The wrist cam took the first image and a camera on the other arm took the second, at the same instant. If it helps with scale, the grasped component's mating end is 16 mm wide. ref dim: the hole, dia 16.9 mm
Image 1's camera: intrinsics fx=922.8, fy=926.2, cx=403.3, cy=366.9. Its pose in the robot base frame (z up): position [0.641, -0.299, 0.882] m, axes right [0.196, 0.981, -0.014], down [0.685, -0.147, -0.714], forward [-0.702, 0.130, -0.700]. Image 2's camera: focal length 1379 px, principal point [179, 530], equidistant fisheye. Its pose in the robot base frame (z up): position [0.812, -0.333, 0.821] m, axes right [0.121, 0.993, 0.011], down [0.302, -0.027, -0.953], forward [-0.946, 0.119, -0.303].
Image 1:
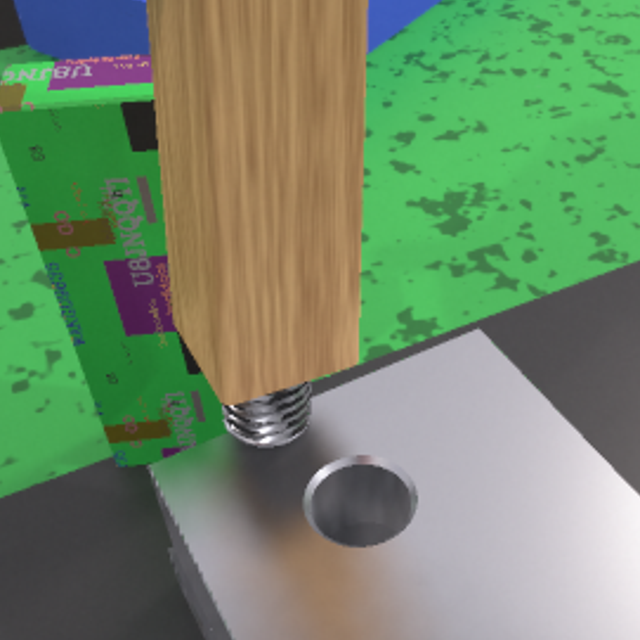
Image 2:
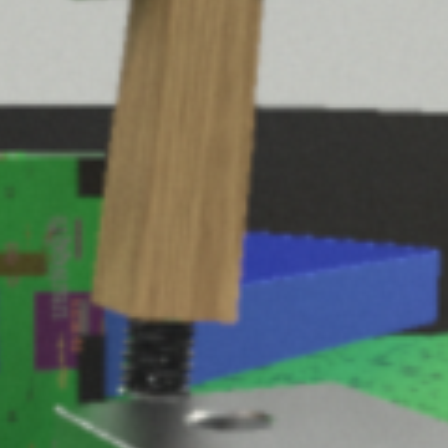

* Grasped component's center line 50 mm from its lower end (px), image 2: [178, 160]
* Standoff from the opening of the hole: 0.9 mm
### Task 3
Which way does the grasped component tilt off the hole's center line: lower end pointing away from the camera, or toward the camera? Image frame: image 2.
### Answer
Toward
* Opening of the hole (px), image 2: [231, 420]
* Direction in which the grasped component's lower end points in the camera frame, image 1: [-0.08, 0.74, 0.67]
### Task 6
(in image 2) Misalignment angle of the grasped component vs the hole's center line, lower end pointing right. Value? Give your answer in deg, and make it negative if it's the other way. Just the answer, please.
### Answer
-5
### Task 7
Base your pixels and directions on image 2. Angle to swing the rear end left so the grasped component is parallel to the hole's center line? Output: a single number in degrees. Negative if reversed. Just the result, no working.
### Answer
5
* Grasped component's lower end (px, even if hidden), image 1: [267, 416]
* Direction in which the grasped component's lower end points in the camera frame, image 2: [-0.11, 0.96, 0.27]
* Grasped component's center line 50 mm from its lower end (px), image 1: [259, 169]
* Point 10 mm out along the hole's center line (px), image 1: [357, 460]
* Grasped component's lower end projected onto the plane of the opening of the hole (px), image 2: [153, 399]
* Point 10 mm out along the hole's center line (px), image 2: [232, 371]
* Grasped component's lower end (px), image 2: [153, 395]
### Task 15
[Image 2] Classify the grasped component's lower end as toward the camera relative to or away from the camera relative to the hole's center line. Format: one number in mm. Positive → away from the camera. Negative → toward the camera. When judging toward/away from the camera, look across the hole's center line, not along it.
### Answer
19.0
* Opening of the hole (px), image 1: [360, 499]
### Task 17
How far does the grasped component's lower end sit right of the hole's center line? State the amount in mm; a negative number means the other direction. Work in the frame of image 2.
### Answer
-16.1
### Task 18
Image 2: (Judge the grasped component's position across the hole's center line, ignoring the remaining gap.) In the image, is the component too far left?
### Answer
Yes
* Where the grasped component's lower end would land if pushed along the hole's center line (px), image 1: [267, 420]
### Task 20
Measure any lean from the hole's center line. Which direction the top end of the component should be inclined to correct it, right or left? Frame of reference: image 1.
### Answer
It should be inclined to the left.
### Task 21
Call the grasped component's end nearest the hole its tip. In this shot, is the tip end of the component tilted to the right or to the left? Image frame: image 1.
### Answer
It's tilted to the left.
